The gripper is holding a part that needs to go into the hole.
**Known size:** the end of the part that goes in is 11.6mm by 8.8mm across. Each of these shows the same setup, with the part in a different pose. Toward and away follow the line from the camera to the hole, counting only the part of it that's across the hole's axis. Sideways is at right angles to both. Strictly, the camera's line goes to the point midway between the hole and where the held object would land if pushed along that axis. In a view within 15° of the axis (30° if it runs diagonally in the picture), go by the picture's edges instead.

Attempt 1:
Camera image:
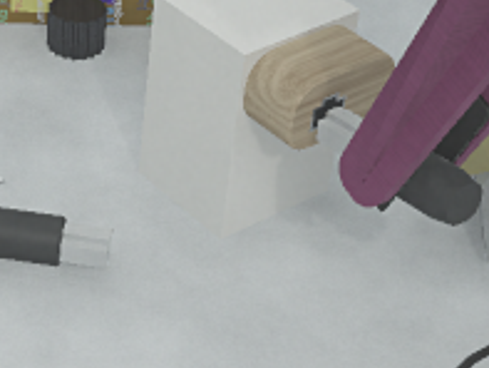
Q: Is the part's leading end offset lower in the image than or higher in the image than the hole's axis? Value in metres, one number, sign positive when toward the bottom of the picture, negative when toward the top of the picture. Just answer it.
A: 0.0020
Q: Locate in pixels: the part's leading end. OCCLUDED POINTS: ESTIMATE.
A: (331, 124)

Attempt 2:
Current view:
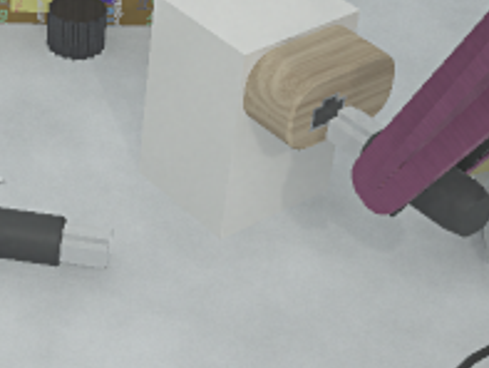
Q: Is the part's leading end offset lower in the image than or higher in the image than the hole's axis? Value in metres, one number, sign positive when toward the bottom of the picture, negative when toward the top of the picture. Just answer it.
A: 0.0000
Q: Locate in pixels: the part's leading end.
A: (341, 122)

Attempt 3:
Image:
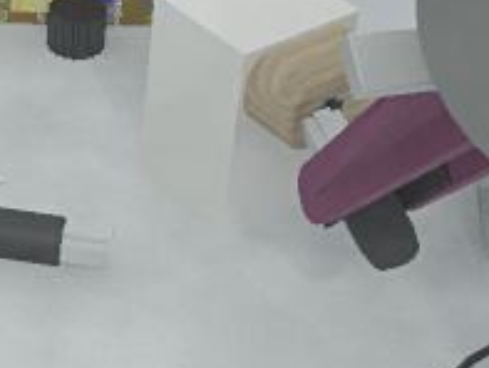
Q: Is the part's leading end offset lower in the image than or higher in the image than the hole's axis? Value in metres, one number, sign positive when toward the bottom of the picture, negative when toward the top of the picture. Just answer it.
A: 0.0032
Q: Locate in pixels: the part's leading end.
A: (320, 121)

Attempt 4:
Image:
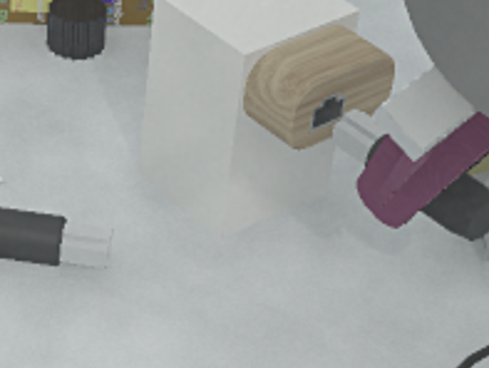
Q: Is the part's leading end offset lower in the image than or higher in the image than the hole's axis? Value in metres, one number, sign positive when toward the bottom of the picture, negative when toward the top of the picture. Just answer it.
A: -0.0001
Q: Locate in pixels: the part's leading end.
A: (346, 126)

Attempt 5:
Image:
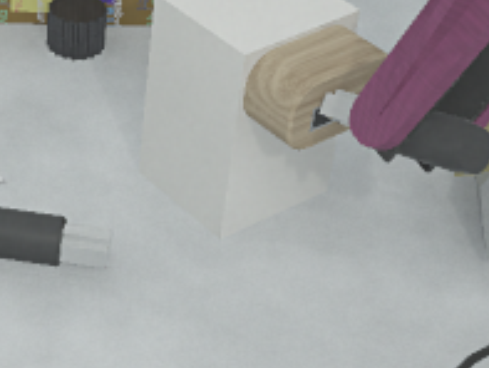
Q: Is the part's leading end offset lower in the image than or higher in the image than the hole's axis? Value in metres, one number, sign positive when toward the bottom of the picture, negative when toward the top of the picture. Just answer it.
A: -0.0023
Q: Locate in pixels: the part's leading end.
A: (334, 108)

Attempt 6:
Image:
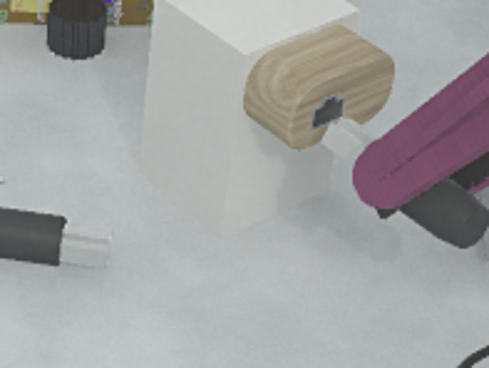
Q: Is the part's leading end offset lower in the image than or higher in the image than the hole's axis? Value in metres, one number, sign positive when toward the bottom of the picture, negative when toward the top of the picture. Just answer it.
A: 0.0034
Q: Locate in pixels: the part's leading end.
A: (336, 133)

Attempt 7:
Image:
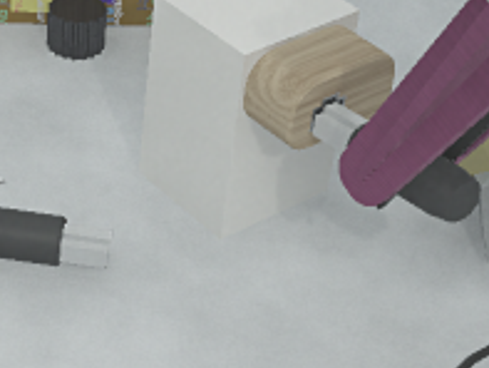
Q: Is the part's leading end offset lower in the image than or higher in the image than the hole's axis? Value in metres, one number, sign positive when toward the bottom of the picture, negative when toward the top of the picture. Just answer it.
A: 0.0017
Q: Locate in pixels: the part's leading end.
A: (327, 120)

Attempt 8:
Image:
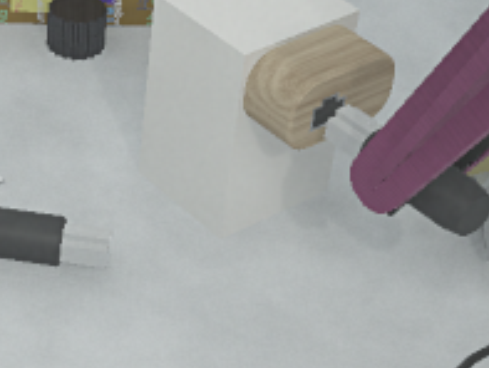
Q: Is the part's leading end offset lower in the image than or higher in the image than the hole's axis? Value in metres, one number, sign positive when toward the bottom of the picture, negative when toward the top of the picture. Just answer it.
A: 0.0000
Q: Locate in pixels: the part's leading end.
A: (339, 121)
